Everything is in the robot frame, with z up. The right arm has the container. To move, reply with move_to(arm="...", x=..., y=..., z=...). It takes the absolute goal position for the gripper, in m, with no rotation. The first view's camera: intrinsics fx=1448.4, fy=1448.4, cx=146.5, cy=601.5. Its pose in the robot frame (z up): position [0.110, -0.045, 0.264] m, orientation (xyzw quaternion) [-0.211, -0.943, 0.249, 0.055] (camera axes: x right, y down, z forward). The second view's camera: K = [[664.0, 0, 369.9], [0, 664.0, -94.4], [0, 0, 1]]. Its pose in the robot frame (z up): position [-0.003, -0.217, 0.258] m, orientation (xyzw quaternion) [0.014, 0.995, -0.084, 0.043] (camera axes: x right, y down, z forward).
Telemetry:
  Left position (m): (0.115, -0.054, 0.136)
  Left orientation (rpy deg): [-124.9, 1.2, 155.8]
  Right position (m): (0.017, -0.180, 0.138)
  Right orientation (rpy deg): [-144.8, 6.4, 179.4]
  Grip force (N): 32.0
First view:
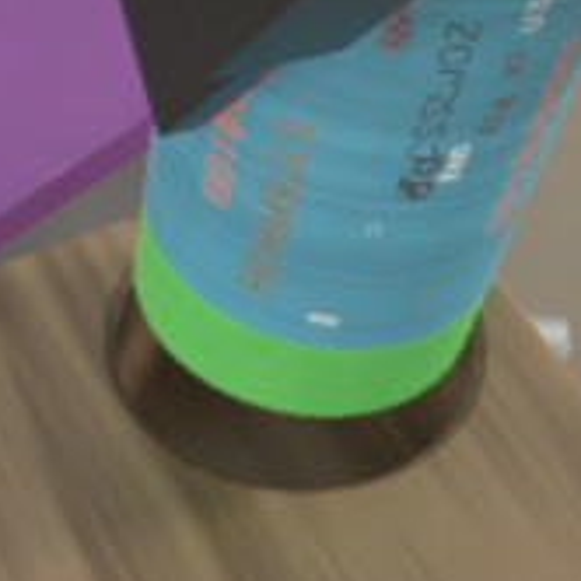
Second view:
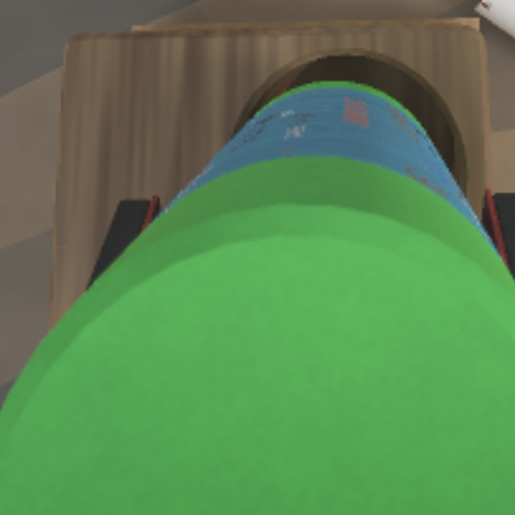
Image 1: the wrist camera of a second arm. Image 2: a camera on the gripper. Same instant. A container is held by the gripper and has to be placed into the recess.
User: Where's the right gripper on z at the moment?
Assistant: 0.138
